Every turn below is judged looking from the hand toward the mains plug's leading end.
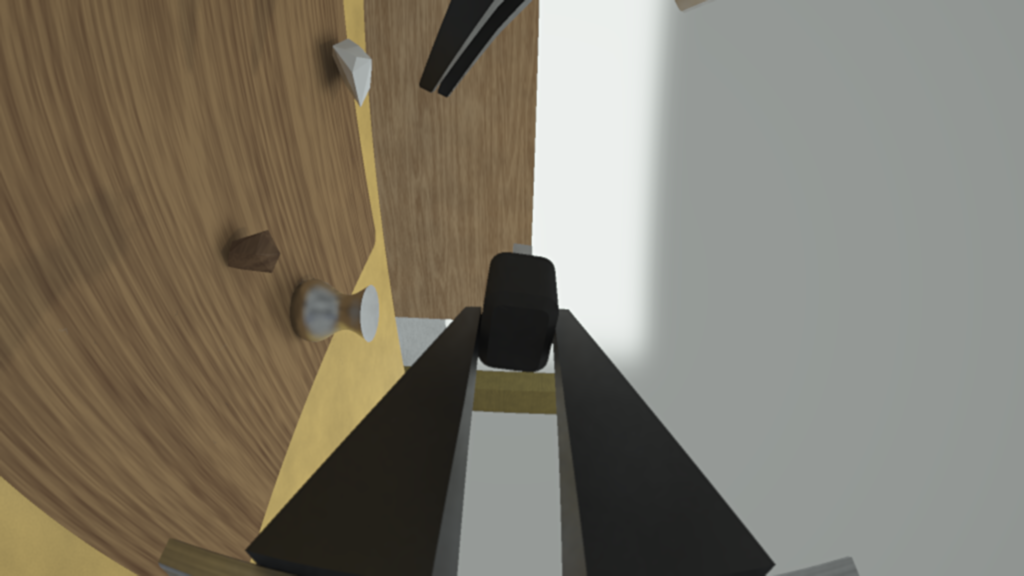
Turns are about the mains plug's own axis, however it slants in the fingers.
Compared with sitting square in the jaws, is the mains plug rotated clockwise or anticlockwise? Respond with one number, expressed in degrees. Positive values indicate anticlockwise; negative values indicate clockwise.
-7

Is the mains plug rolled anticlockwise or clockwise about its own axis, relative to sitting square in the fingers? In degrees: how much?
Clockwise, 7°
